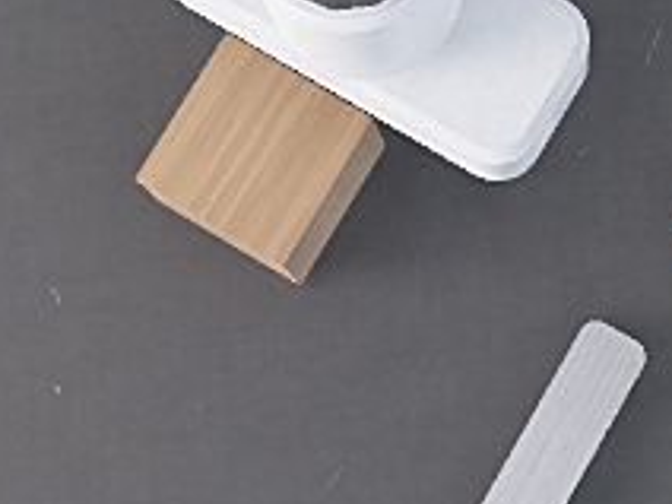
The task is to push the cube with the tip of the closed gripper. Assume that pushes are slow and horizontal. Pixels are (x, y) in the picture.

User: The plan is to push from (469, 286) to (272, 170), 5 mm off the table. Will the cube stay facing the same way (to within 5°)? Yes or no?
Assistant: Yes
